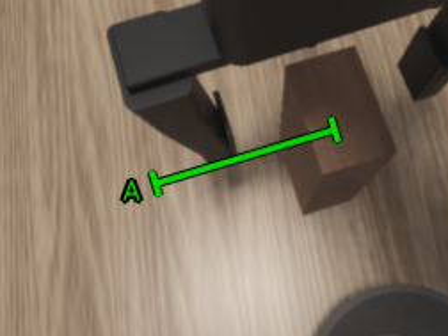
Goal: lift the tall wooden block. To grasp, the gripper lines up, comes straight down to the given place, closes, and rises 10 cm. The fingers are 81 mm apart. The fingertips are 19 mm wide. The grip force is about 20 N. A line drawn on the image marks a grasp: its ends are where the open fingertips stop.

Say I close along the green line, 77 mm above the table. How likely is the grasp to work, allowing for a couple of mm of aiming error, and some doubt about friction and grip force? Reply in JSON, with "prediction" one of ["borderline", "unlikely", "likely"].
{"prediction": "unlikely"}
